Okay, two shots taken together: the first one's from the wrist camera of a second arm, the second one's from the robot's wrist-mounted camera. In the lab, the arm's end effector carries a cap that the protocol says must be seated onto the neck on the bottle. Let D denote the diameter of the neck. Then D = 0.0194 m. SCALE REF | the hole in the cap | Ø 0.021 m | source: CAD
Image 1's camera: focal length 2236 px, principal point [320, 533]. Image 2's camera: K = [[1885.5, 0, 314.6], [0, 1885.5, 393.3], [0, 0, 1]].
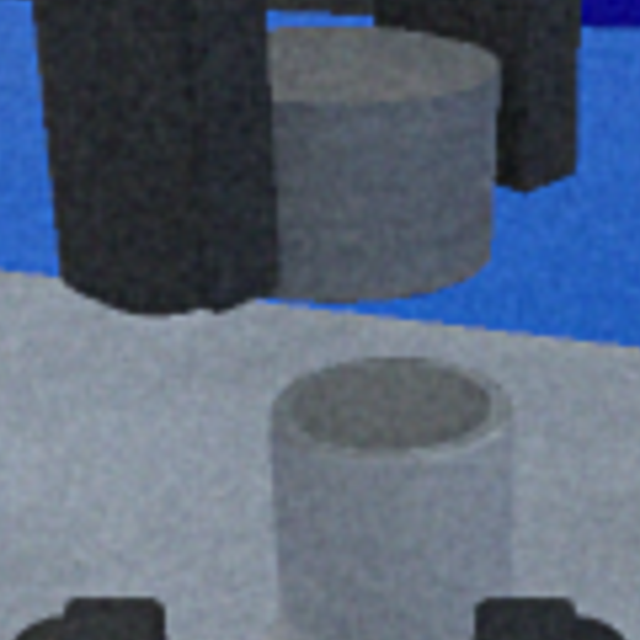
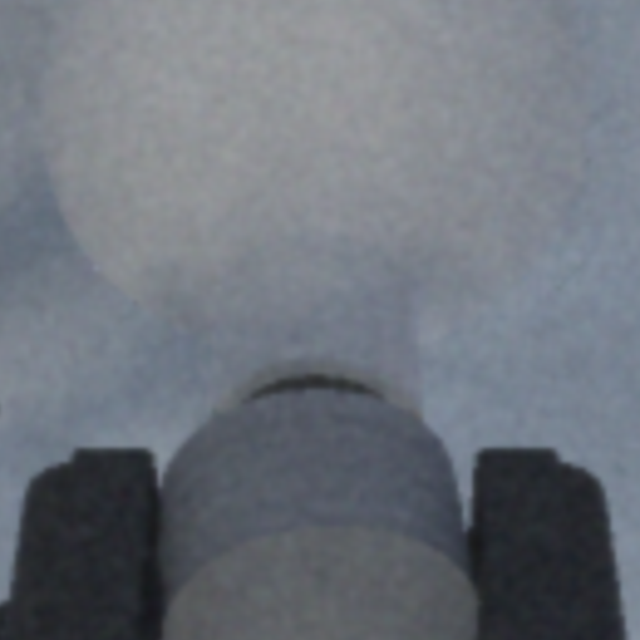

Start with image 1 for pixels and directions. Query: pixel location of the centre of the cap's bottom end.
[331, 251]

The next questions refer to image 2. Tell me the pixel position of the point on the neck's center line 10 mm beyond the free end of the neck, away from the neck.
[315, 523]

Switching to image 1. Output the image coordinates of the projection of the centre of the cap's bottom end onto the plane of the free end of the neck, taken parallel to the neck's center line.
[338, 389]

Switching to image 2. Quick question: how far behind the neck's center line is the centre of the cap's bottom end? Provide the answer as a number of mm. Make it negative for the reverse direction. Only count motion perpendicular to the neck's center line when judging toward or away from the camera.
-5.2

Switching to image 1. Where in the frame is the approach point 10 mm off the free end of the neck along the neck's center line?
[386, 287]

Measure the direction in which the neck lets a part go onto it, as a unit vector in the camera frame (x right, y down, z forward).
[0.04, 0.88, 0.48]

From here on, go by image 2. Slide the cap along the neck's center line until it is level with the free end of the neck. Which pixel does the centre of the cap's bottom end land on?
[307, 397]

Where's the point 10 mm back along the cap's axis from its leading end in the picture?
[317, 588]

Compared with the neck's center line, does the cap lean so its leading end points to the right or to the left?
left

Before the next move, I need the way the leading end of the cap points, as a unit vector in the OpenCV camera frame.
[-0.08, -0.68, 0.73]

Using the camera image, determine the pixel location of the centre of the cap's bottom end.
[307, 496]

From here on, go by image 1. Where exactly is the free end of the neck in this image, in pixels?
[390, 405]

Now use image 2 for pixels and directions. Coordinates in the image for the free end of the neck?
[315, 439]

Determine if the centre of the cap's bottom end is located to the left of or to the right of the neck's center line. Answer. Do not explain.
left

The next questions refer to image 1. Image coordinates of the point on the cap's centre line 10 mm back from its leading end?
[333, 124]

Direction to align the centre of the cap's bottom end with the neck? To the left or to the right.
right

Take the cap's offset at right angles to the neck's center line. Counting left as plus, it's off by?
4.1 mm
